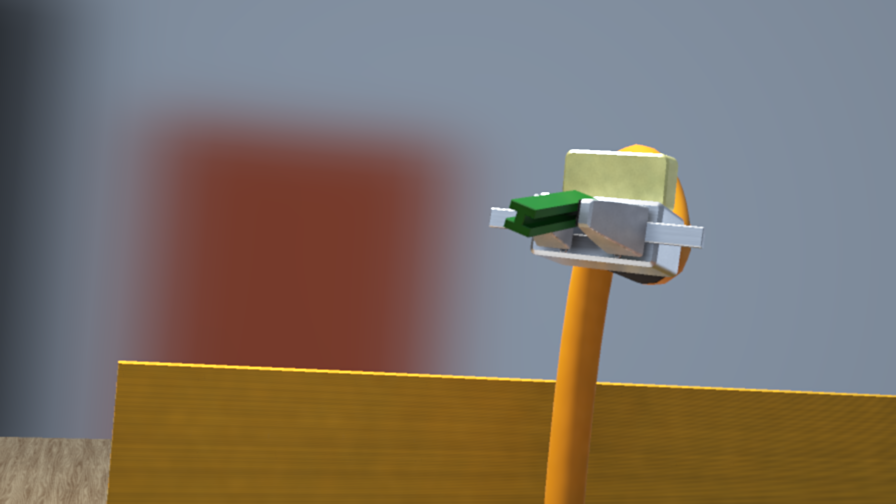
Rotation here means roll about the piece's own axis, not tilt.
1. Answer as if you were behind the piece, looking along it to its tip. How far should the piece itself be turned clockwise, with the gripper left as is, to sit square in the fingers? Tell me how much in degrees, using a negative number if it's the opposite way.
+15
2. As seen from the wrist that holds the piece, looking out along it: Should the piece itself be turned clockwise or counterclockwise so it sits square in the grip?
Clockwise
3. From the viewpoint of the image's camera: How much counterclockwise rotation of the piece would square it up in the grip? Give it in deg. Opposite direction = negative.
+15
